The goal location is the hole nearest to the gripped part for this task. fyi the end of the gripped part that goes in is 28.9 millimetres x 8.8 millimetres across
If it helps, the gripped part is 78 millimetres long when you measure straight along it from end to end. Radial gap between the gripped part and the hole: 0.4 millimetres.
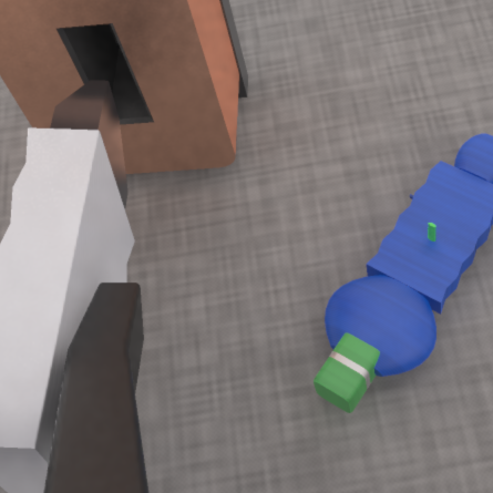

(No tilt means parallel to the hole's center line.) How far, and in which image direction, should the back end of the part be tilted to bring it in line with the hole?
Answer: 2° to the right

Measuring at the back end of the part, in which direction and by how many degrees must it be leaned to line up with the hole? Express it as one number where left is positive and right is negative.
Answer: -2°

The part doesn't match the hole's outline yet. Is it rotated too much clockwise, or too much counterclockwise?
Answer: It's rotated too much clockwise.

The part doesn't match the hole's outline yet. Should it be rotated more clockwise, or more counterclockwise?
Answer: It should be rotated more counterclockwise.

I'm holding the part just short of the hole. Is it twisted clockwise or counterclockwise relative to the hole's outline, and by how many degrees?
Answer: Clockwise, 7 degrees.
